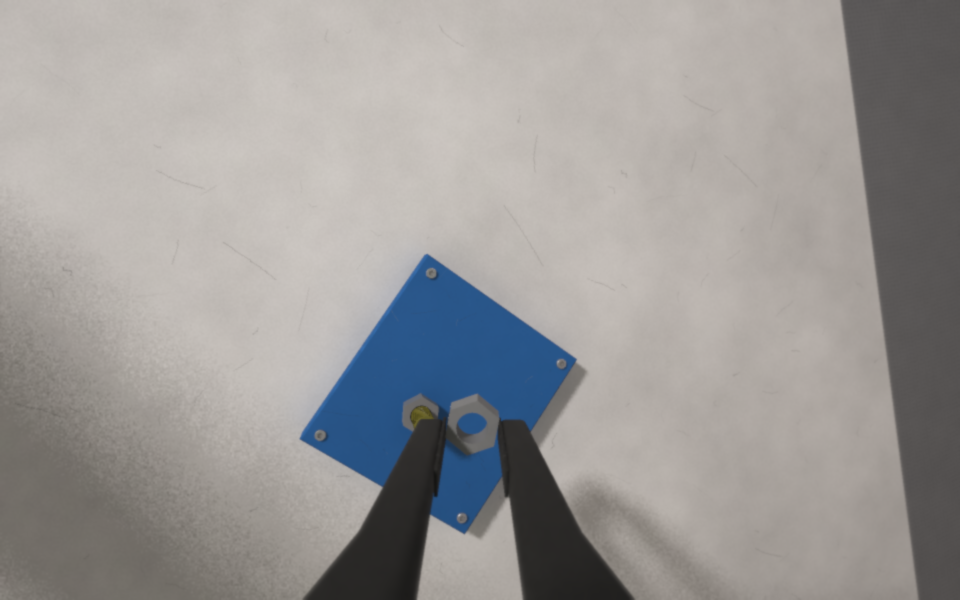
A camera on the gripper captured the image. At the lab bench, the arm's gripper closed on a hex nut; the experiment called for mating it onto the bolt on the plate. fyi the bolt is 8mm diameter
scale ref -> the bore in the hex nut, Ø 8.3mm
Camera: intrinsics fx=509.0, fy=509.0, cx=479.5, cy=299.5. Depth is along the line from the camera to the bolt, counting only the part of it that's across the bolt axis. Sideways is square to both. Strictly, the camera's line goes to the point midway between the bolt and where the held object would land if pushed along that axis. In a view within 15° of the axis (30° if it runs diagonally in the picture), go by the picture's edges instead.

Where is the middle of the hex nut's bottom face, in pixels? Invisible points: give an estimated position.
(472,419)

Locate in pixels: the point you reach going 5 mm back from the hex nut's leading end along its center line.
(472,425)

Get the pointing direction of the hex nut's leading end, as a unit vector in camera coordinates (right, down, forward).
[-0.01, -0.10, 0.99]

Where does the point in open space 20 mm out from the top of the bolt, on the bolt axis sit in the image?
(433,445)

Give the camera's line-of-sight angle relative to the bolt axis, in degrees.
18

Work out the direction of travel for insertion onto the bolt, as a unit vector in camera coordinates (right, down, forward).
[-0.22, -0.04, 0.97]

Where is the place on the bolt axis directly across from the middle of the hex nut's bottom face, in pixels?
(444,472)

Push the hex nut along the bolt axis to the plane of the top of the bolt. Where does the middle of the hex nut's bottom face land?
(447,386)

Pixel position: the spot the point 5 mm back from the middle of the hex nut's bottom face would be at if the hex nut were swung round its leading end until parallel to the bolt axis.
(476,424)

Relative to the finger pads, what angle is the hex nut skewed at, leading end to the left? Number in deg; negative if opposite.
0

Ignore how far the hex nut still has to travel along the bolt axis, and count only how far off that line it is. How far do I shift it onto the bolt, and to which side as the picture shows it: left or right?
13.4 mm to the left

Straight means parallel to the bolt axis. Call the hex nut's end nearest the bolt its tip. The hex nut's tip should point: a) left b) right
a

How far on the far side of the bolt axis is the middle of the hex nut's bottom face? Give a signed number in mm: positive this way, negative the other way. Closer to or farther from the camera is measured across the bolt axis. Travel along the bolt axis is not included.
-8.6

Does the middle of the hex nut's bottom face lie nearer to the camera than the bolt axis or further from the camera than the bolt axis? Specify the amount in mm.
8.6 mm nearer
